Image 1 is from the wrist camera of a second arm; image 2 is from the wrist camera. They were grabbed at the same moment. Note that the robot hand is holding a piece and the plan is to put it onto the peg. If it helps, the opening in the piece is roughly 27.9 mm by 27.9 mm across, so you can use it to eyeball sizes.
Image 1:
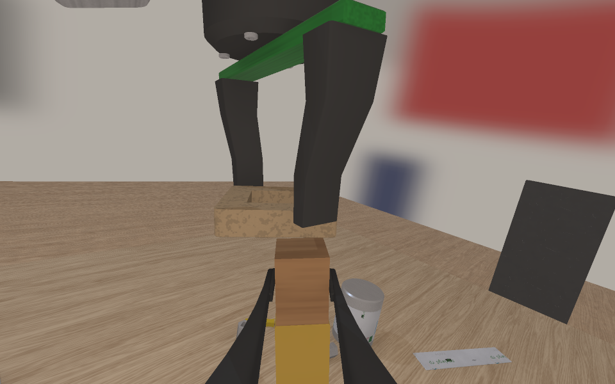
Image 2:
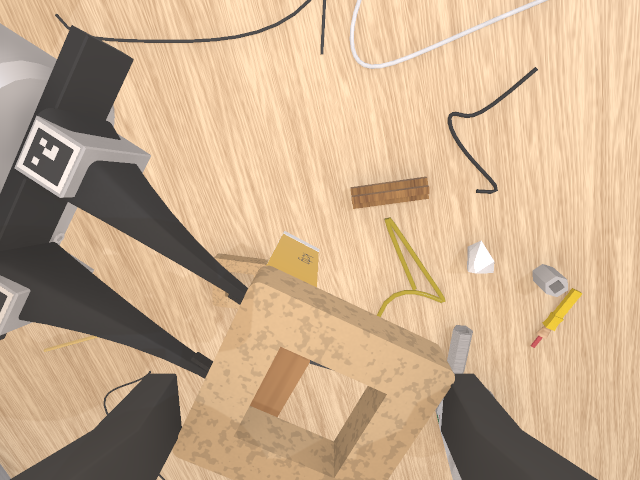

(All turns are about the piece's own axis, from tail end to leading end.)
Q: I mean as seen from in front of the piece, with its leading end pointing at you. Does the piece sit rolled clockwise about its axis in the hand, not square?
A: no

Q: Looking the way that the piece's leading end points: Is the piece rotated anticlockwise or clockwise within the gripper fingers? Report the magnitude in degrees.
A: 26° clockwise

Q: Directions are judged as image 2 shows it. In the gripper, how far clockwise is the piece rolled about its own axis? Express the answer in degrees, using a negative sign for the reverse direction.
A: 26

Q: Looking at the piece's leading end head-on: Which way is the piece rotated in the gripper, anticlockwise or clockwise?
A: anticlockwise
